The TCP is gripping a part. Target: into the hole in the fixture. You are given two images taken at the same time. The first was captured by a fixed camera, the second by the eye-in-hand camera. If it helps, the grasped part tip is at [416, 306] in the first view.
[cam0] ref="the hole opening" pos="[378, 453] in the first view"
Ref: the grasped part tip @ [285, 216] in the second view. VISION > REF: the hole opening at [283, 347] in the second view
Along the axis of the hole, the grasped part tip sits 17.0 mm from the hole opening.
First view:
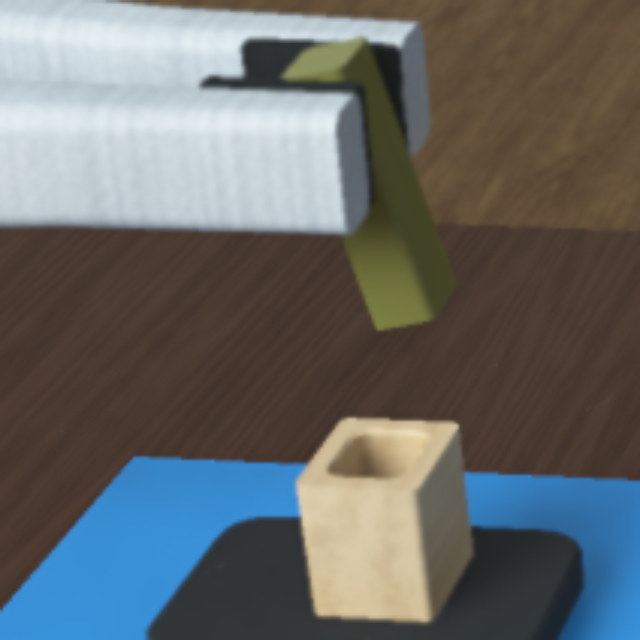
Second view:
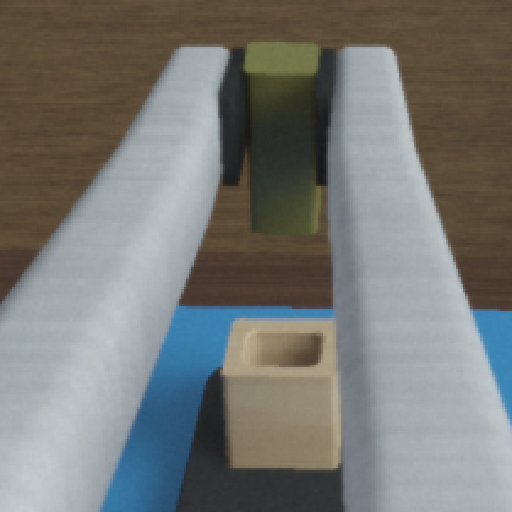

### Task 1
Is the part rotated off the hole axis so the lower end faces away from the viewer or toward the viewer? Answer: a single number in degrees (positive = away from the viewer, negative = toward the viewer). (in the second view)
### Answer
13
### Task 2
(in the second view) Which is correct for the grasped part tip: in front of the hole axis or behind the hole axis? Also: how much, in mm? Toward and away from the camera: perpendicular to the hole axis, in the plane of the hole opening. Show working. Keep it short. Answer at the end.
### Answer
The second view: lower end at [285, 216], hole at [283, 347]
The first view: lower end at [416, 306], hole at [378, 453]
Let g be the gap along the axis, d the offset away from the second view's camera, and s the offset to the right in the second view
s ≈ 1.0 mm
In the second view it looks 17.2 mm out along the axis: 0.81 g + 0.59 d = 17.2
In the first view it looks 5.5 mm across the axis (right is positive): 0.97 d - 0.26 s = 5.5
Solving: g = 16.9 mm, d = 5.9 mm
Final answer: behind, 5.9 mm
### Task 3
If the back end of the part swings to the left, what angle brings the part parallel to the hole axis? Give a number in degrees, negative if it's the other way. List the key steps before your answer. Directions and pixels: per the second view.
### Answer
Lower end at [285, 216]
20 mm back along its center line: [282, 100]
If it were straight, that would be at [280, 82]
The difference has a component of 1.4 px to the right
At about 7.87 px/mm, that's 1.4 / 7.87 = 0.2 mm
Its back end leans asin(0.2 / 20) = 1° that way, so its lower end points to the left
Final answer: 1
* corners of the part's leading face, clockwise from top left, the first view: [398, 292], [459, 280], [435, 319], [372, 331]
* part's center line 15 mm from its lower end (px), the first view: [365, 169]
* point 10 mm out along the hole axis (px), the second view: [280, 285]
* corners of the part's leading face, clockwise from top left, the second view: [254, 199], [319, 200], [317, 234], [250, 233]
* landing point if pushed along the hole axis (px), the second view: [289, 321]
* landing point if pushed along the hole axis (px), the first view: [434, 457]
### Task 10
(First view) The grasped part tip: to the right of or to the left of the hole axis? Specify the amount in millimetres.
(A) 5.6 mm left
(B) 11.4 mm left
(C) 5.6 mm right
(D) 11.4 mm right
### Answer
C
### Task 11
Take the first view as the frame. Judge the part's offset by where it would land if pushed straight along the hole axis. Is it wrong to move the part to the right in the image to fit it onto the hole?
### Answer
Yes
